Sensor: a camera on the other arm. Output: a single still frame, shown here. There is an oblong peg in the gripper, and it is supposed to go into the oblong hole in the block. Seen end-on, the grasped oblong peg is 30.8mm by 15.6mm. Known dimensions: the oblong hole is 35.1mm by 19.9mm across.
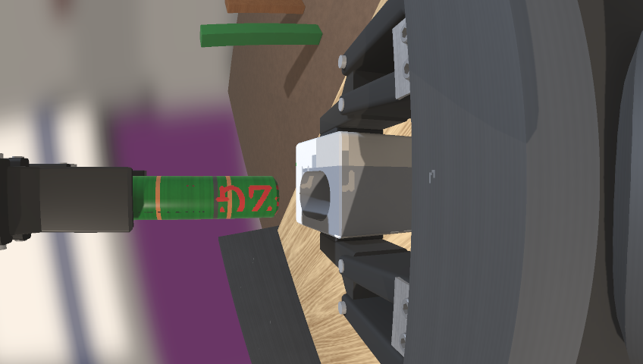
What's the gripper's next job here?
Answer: It's lined up and straight, so guide it straight in.
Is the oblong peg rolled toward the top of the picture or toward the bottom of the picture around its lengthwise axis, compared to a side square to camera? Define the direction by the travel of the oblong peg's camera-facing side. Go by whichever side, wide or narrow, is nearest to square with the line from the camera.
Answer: Down
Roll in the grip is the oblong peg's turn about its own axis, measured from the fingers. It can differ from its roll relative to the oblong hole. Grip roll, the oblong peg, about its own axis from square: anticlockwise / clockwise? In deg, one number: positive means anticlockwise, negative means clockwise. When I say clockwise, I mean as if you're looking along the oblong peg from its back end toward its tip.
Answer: 0
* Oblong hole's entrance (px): (313, 195)
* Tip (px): (269, 195)
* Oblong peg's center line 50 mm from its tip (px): (143, 196)
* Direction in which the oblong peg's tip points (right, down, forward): [0.92, 0.00, 0.39]
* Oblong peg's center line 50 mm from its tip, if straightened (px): (143, 196)
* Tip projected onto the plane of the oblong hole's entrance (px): (313, 195)
